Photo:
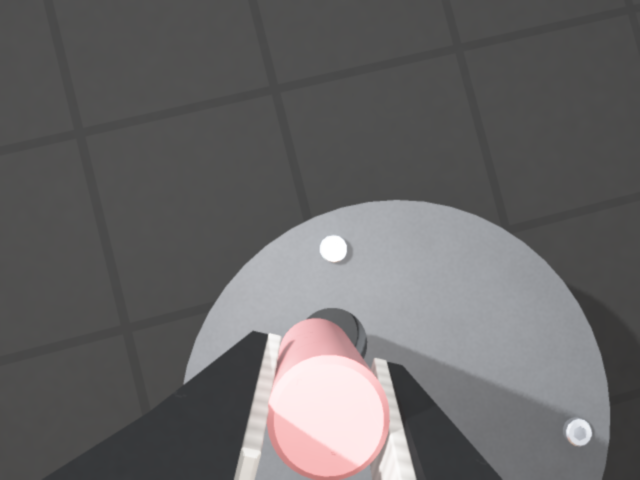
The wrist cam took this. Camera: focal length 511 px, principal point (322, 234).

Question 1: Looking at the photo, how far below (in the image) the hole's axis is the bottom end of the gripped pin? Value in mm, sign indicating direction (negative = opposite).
0
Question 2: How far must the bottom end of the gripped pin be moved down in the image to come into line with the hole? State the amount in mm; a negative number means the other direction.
0
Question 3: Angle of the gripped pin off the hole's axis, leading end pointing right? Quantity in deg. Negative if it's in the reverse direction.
+1.4
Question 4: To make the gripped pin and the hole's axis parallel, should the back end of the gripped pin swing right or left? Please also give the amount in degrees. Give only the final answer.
Right, 1.4 degrees
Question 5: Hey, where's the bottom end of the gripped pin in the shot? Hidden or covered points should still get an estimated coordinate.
(315, 354)
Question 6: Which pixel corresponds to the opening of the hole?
(332, 343)
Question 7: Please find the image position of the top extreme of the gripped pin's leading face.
(315, 322)
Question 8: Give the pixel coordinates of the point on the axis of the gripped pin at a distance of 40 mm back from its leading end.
(329, 419)
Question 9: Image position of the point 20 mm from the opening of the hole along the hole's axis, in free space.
(343, 363)
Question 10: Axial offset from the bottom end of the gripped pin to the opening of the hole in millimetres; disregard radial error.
Can't tell exactly from nearly end-on: probably 5 to 17 mm. A look from the side would help.
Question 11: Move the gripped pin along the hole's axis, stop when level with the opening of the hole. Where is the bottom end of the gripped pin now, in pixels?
(312, 345)
